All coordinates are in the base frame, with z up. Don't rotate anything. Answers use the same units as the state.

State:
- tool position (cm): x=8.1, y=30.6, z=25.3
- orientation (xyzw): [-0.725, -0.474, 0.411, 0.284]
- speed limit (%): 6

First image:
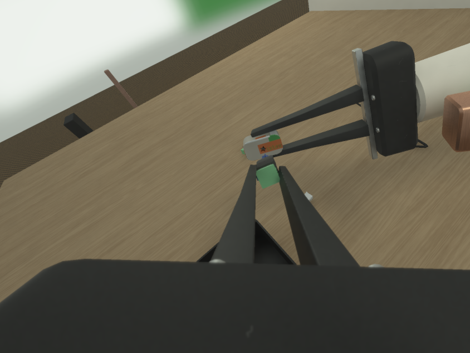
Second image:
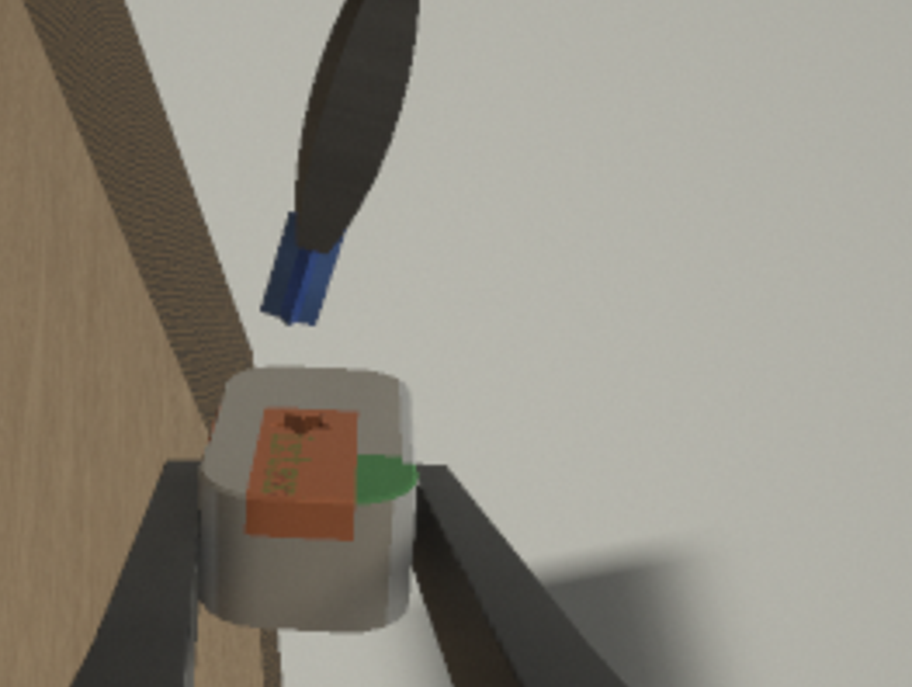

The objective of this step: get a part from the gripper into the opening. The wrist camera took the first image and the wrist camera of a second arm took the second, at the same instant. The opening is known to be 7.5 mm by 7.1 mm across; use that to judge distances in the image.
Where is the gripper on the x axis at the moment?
8.1
